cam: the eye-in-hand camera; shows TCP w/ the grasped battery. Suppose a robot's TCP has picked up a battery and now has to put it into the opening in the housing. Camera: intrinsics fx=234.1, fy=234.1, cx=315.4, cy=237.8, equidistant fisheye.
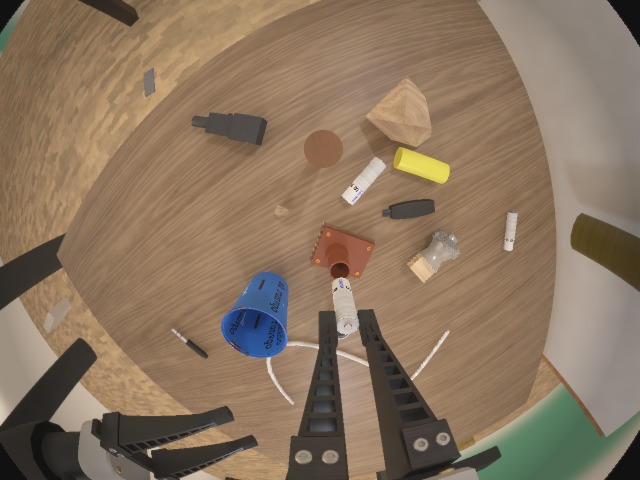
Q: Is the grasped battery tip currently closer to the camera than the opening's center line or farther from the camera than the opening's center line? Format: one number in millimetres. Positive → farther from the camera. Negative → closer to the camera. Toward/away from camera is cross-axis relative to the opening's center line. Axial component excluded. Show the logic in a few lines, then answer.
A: Tip at (340, 285), opening at (340, 271)
Gap along the axis ≈ 14.7 mm
Pushed straight in, it lands at (339, 276)
Its miss has a component of 5.0 px farther from the camera
Scale that way ≈ 1.04 px/mm
Offset = 5.0 / 1.04 = 4.8 mm
Final answer: +4.8
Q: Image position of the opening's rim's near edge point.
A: (338, 262)
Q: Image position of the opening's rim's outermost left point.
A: (330, 273)
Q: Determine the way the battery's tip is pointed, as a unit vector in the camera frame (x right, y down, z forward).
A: [0.01, -0.33, 0.95]
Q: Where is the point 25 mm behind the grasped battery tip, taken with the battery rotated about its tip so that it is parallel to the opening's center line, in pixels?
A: (343, 303)
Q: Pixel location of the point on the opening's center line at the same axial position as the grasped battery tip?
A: (341, 279)
